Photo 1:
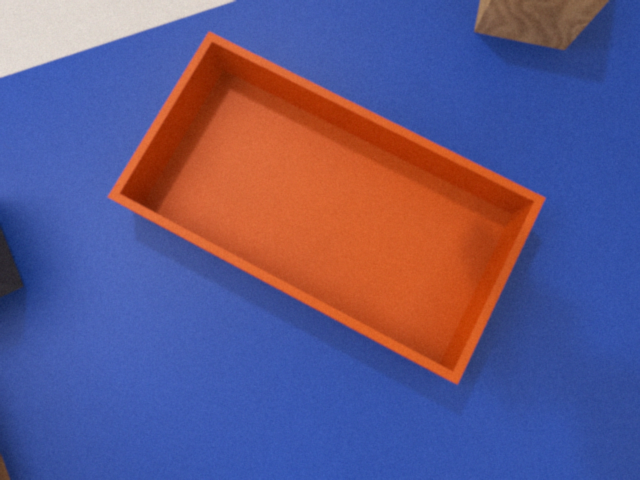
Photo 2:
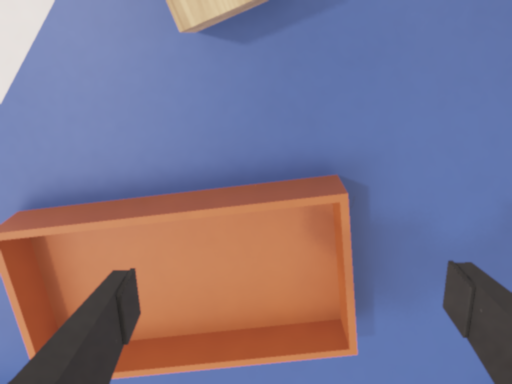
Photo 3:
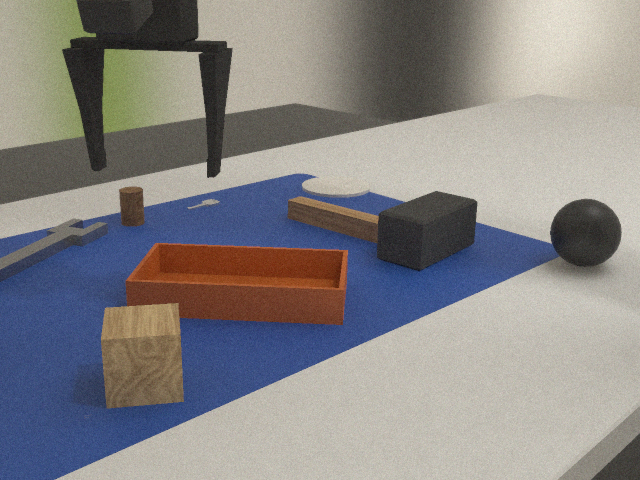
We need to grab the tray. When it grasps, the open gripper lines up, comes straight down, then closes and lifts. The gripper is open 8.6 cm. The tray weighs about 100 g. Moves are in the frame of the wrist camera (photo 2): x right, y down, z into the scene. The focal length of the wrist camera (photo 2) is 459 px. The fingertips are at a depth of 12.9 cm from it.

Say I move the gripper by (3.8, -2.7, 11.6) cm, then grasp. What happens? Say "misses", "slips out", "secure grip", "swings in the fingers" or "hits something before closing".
hits something before closing

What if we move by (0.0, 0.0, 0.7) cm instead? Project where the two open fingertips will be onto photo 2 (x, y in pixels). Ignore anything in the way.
(144, 285) and (434, 279)

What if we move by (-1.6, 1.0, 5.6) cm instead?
(135, 285) and (348, 280)
